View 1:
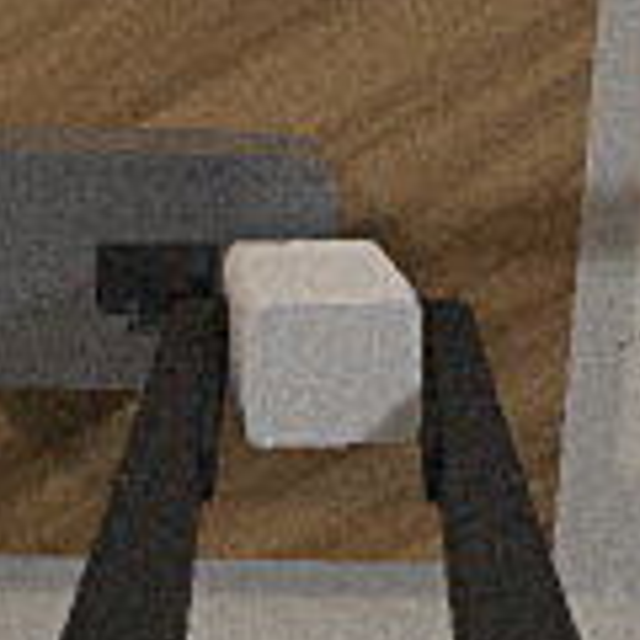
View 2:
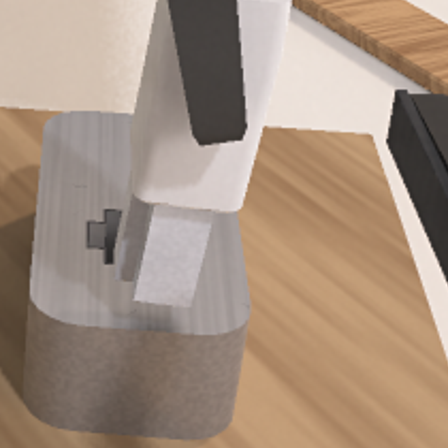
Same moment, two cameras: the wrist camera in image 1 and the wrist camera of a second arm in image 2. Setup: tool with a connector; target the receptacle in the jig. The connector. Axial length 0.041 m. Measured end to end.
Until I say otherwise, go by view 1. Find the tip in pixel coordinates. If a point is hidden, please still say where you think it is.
(291, 272)
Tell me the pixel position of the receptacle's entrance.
(155, 278)
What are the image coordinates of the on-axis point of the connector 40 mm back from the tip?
(331, 372)
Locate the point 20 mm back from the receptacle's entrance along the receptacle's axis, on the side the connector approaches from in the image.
(132, 334)
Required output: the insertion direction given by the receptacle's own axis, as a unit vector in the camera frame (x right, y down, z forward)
[0.00, -0.33, 0.94]
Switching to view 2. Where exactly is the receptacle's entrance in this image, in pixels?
(134, 237)
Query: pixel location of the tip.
(159, 273)
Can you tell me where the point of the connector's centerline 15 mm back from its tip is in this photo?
(183, 171)
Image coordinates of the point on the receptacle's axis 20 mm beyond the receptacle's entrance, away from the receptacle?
(150, 100)
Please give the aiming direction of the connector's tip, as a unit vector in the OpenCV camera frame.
[-0.11, 0.80, 0.58]
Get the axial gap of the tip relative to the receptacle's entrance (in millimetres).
4.9 mm
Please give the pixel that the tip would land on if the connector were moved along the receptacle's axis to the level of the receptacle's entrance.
(155, 306)
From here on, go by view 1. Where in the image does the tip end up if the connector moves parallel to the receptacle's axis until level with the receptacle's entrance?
(291, 260)
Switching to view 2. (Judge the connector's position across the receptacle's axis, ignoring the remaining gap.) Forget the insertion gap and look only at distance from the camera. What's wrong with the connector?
Too close to the camera.
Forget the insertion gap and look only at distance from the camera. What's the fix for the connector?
Move it away from the camera.
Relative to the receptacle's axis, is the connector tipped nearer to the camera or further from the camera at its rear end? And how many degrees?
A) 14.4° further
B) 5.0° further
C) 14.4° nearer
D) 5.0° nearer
D
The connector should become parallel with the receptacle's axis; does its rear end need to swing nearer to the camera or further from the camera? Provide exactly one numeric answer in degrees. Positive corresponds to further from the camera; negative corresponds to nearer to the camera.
5.0
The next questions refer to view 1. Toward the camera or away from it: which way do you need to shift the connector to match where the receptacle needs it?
Away
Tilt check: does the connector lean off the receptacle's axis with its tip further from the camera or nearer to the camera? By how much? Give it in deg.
Further, 5.2°
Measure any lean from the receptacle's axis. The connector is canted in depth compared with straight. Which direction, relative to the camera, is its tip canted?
Away from the camera
